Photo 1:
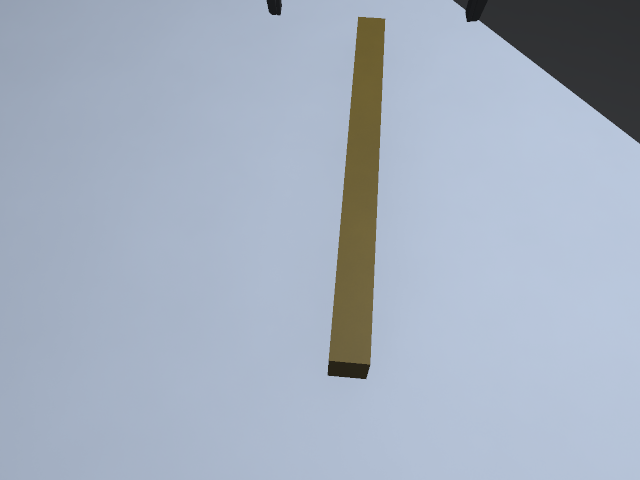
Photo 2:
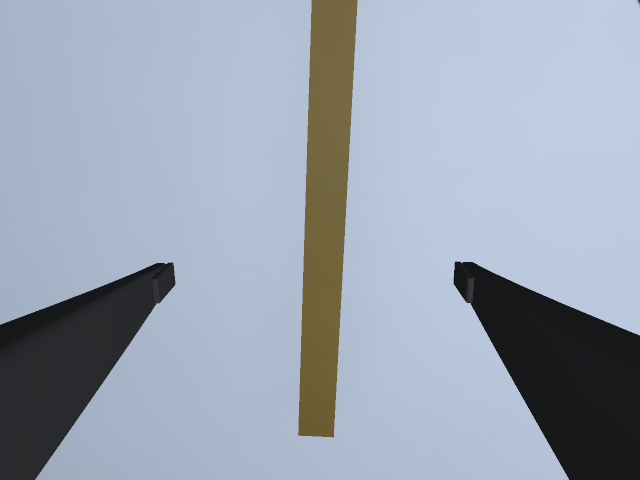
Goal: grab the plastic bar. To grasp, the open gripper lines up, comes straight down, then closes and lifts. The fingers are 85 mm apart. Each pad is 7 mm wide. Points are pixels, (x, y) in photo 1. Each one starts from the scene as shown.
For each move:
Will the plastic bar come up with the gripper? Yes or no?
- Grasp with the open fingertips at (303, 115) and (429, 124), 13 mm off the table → Yes
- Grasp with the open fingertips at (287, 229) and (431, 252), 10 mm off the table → Yes
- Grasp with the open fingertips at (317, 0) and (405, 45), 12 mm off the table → No
